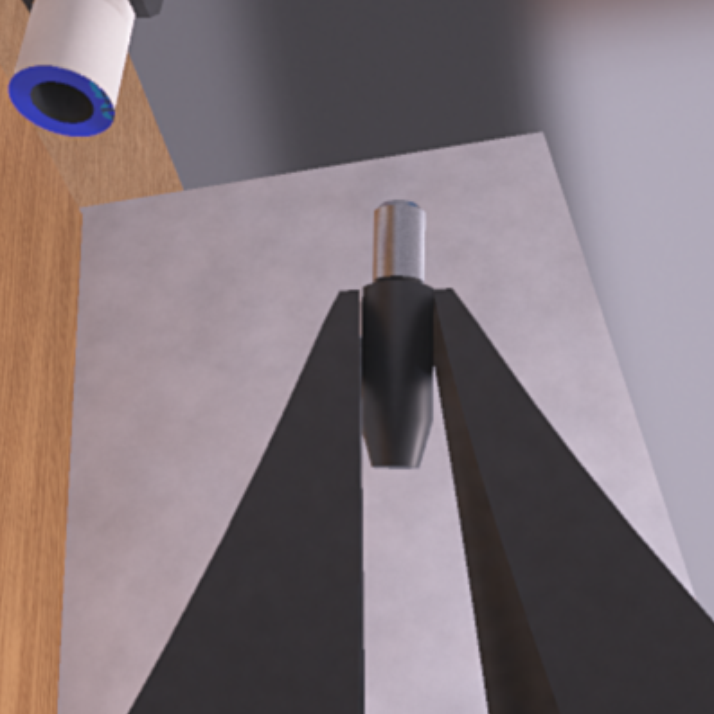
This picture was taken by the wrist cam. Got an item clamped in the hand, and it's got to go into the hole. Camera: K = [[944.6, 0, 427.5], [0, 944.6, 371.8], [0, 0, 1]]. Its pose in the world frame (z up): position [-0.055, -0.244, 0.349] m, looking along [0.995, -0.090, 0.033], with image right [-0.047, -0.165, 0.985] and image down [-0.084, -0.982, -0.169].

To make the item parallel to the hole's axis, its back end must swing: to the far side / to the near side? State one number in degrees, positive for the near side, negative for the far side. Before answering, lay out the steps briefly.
If it were straight, the item would be seen about 54° from end-on
It's seen about 71° from end-on
Its back end leans 71 - 54 = 17° to the far side, so its tip points to the near side
Final answer: 17

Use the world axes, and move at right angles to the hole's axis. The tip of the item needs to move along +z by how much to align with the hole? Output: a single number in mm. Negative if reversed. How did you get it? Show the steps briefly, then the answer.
Move right ≈ -51.6 mm, along [0.16, -0.30, 0.94]
Move to the far side ≈ -8.8 mm, along [0.84, -0.46, -0.29]
z: -51.6 × 0.94 + -8.8 × -0.29 = -46.0 mm
Final answer: -46.0

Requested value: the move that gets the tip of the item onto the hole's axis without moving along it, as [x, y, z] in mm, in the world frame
[-15.7, 19.7, -45.9]

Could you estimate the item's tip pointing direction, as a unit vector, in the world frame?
[0.24, 0.95, 0.18]

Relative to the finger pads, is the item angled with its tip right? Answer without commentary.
Yes

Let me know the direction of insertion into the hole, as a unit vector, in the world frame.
[0.52, 0.84, 0.18]

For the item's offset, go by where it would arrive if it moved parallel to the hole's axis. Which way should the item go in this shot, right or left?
It should go left.

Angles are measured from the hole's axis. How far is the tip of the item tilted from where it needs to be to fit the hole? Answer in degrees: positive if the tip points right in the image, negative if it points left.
-5°

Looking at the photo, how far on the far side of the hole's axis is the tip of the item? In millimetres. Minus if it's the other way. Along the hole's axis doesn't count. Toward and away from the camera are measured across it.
8.8
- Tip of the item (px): x=399, y=205
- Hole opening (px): x=62, y=102
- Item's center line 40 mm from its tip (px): x=395, y=452
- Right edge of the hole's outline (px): x=94, y=108
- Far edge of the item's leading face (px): x=395, y=211
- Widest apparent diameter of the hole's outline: 66 px
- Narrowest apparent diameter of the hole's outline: 38 px
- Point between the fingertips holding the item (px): x=396, y=320
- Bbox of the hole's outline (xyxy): [30, 80, 94, 123]
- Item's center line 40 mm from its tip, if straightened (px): x=391, y=433
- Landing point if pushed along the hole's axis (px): x=399, y=198
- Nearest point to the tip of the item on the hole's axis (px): x=60, y=110
